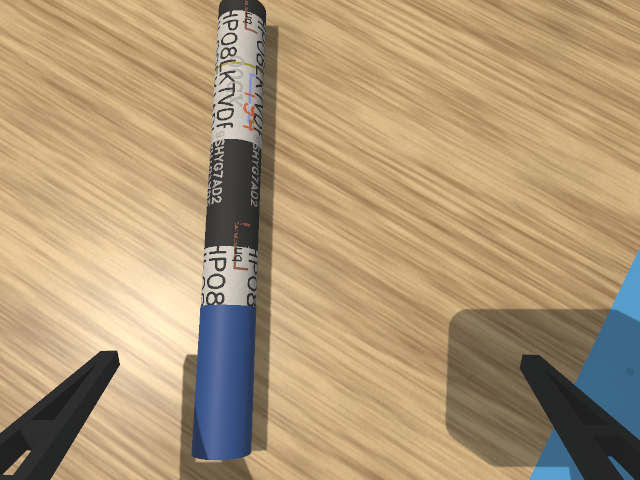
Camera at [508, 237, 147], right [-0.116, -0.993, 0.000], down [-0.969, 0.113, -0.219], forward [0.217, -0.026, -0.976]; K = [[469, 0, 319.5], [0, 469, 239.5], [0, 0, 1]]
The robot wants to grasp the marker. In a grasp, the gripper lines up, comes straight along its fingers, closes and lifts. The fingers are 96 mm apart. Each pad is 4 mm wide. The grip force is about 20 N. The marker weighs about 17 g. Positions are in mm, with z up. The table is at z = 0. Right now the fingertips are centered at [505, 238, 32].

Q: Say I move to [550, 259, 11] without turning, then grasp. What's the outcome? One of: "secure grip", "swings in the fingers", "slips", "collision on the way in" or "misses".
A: secure grip

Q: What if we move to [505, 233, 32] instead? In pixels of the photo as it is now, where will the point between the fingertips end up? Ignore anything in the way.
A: [336, 357]
